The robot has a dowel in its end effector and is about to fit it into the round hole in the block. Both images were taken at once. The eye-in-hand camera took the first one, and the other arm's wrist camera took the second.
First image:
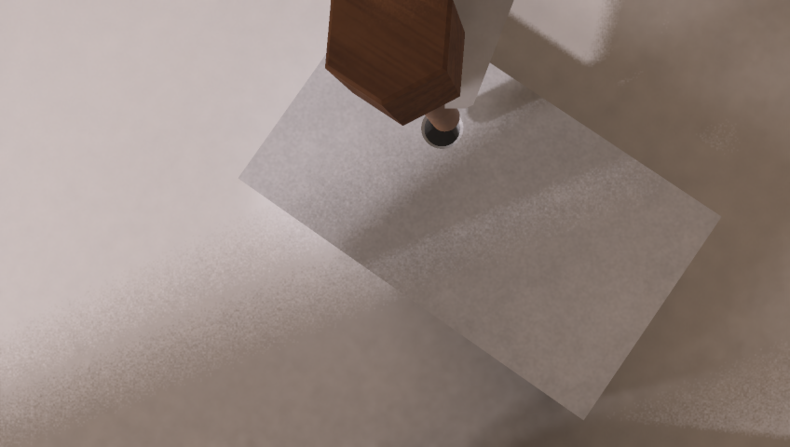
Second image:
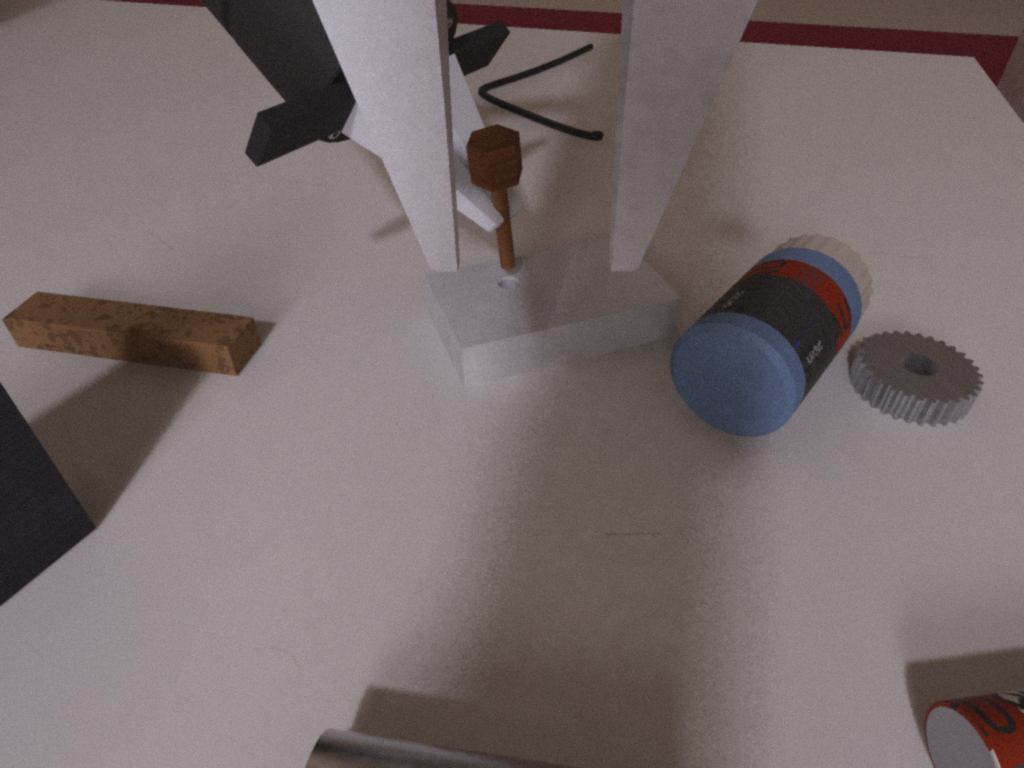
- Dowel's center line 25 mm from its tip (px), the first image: (423,84)
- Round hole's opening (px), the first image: (442,128)
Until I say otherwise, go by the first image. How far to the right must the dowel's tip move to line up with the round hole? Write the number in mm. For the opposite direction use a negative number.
-1
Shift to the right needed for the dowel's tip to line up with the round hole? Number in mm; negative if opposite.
-1
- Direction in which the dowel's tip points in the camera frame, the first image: [0.21, 0.06, 0.98]
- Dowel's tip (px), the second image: (508,266)
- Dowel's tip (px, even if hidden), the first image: (445,117)
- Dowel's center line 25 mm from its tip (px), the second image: (501,208)
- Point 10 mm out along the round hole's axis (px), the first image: (443,116)
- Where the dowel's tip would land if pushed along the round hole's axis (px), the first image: (444,125)
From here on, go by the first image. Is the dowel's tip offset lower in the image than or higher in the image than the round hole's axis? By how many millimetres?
Higher, 1 mm
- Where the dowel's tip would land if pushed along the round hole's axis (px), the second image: (508,281)
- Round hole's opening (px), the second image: (508,282)
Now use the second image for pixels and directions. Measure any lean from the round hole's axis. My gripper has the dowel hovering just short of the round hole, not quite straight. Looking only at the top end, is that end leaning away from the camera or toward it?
Toward the camera.
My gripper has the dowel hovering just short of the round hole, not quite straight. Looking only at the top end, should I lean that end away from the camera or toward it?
Away from the camera.
